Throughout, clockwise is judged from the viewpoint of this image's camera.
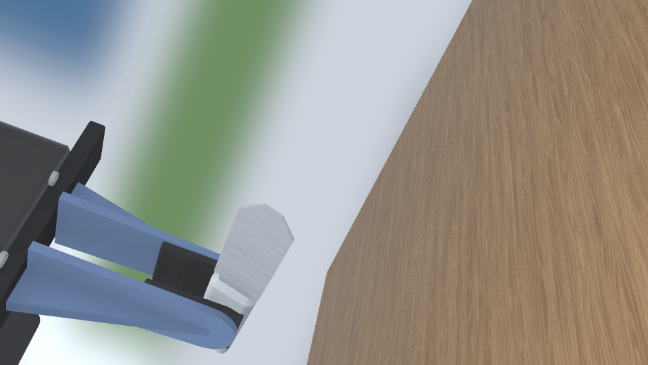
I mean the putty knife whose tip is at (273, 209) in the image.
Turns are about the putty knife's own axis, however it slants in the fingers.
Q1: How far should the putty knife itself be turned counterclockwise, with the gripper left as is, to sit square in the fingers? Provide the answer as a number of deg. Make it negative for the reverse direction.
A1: 13

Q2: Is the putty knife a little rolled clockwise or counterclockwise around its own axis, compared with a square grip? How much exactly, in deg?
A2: clockwise, 13 degrees
